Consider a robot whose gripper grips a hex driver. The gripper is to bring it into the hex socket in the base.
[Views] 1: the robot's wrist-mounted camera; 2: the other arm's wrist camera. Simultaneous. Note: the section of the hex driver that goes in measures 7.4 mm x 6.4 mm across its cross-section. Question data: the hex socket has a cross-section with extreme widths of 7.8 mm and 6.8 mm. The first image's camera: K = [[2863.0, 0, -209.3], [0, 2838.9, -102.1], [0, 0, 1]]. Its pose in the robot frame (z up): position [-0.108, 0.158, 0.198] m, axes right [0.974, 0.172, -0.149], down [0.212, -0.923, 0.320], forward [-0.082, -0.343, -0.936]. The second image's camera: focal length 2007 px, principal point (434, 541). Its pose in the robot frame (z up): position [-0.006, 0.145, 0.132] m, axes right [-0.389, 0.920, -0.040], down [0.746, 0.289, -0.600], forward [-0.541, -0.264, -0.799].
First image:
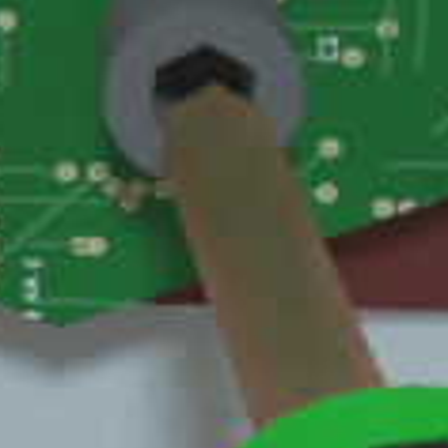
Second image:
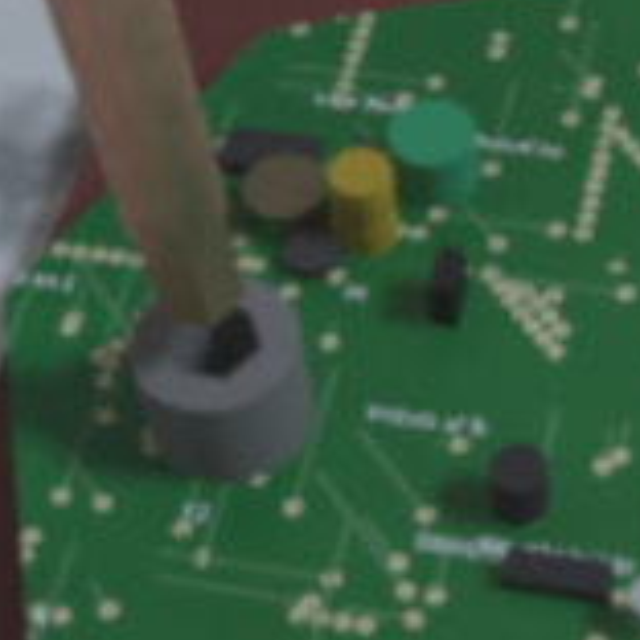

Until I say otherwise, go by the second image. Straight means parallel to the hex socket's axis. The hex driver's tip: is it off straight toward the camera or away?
Away, by 4°.
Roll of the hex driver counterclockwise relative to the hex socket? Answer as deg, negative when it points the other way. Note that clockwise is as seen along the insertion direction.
1
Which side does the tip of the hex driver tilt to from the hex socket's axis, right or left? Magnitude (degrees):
2° right
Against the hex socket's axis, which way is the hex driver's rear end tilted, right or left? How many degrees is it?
2° left
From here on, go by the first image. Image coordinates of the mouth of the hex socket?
(203, 96)
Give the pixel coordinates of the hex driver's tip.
(211, 132)
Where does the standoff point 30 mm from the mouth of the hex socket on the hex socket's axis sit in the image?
(244, 300)
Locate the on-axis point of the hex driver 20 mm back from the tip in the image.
(265, 268)
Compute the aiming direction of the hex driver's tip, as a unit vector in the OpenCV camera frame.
[-0.02, -0.32, 0.95]
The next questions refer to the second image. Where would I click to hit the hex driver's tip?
(200, 292)
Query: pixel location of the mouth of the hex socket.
(213, 340)
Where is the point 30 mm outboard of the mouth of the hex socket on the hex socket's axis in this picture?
(141, 54)
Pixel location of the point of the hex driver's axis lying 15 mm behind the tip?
(160, 166)
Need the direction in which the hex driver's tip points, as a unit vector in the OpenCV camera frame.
[0.08, 0.46, 0.88]
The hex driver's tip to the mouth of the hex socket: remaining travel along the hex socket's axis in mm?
5.9 mm
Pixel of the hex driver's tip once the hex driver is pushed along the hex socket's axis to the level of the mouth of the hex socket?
(212, 341)
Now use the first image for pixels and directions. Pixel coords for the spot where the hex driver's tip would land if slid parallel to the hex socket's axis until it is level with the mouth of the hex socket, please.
(204, 97)
